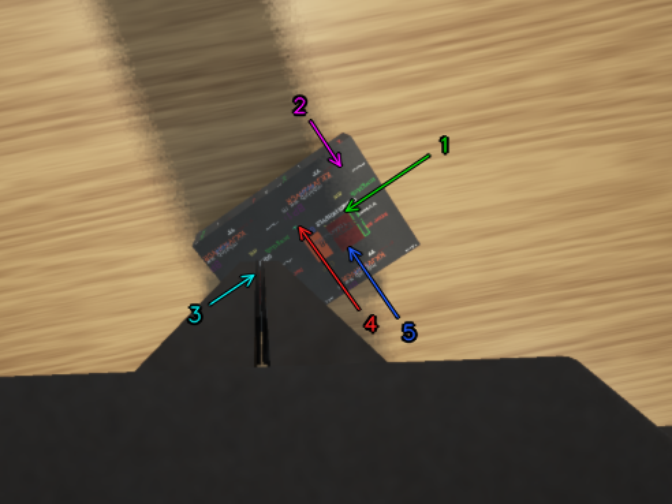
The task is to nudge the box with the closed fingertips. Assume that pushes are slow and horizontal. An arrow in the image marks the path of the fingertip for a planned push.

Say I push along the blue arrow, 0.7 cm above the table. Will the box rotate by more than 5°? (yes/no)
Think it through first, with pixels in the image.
The push goes from (397, 317) to (349, 248).
In the image, it goes mostly up.
The center of mass is at (305, 239).
The push's line passes right of the center of mass.
Pushing up, right of the center of mass, turns it counterclockwise.
Answer: yes
